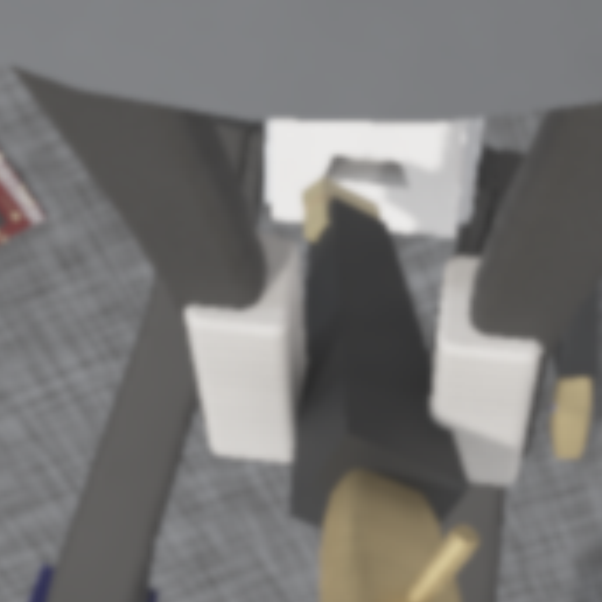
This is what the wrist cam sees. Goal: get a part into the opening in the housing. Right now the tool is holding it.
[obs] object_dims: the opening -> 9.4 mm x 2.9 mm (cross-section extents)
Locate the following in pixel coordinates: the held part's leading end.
[344, 198]

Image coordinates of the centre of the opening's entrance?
[366, 170]

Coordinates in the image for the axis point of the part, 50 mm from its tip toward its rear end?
[382, 533]

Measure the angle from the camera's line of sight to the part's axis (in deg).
31 degrees

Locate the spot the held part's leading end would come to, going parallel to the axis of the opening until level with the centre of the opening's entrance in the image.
[352, 161]

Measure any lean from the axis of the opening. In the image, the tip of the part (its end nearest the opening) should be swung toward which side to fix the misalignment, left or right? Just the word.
right

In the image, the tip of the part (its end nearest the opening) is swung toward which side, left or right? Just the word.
left

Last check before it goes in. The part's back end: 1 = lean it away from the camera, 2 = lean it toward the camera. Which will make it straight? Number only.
2

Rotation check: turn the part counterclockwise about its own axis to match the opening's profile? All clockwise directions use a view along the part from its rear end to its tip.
Yes

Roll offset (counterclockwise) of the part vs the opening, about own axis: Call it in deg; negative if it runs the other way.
-28
